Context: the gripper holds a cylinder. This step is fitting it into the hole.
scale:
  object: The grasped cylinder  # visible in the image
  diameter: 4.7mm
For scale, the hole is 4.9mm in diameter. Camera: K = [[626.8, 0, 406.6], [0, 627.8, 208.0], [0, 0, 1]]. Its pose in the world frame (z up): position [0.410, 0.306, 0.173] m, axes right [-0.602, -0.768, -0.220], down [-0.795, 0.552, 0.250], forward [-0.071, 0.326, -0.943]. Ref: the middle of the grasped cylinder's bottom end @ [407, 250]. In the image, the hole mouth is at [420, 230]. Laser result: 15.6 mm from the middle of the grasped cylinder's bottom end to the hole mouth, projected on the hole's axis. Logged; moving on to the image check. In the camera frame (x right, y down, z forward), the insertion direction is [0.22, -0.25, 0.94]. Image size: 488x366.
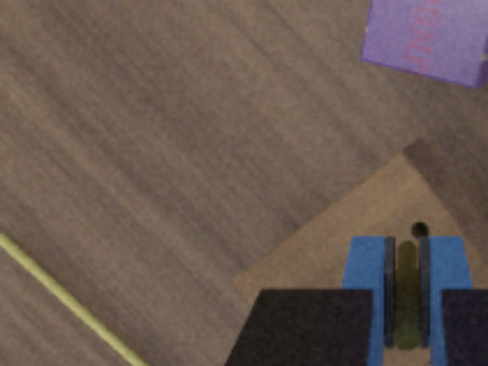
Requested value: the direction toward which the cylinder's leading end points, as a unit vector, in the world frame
[0.13, 0.18, -0.98]
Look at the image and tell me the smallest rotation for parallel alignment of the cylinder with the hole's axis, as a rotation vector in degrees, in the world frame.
[-10, 7, 0]
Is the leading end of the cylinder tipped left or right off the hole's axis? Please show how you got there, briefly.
Leading end at [407, 250]
30 mm back along its center line: [407, 301]
If it were straight, that would be at [371, 300]
The difference has a component of 34.6 px right
At about 5.25 px/mm, that's 34.6 / 5.25 = 6.6 mm
Its rear end leans asin(6.6 / 30) = 13° that way, so its leading end points left
Final answer: Left
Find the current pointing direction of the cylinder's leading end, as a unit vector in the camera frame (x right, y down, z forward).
[0.00, -0.25, 0.97]
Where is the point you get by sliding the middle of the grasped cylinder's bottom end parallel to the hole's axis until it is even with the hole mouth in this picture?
[420, 231]
